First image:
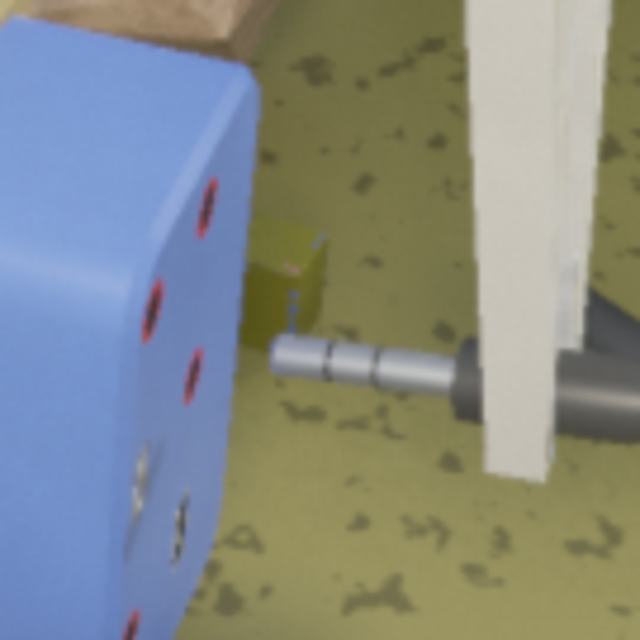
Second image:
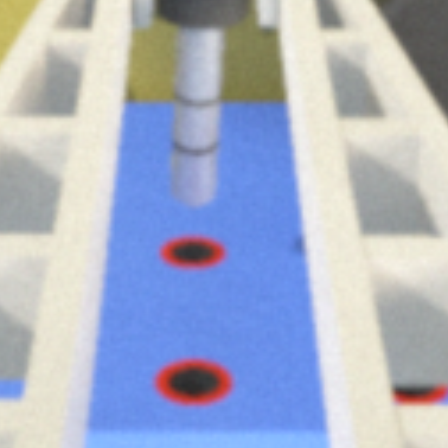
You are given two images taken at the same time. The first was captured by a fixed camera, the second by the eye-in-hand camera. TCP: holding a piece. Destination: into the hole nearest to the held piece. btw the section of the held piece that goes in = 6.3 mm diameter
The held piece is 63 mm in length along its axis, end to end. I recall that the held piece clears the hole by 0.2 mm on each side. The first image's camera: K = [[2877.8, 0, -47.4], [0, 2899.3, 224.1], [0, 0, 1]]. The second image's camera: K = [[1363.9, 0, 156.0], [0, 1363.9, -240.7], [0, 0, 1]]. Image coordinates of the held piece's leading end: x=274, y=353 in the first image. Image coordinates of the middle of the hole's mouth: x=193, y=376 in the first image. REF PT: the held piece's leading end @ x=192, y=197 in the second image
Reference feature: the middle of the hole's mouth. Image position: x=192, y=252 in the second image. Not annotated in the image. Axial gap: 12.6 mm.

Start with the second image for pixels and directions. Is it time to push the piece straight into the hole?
No. Tilt the piece's tail end 3 deg to the left and 10 deg away from the viewer, pivoting on its tip. Shift the piece 8.5 mm away from the viewer. Then push it straight in.
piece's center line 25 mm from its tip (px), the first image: x=431, y=374
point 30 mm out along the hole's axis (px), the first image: x=377, y=423
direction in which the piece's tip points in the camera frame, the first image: [-0.90, -0.11, 0.42]
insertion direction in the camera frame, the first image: [-0.93, -0.23, 0.28]
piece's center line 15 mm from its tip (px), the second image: x=197, y=104
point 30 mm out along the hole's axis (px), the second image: x=191, y=57
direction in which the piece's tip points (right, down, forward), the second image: [-0.03, 0.95, 0.31]
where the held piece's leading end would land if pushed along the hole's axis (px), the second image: x=193, y=281
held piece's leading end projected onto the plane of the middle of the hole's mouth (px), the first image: x=196, y=334
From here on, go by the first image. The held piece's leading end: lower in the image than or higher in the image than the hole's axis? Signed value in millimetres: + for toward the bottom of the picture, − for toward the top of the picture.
-6.5
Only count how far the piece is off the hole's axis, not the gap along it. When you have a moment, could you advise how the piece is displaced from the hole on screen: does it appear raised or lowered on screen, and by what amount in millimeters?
Raised, 6.5 mm
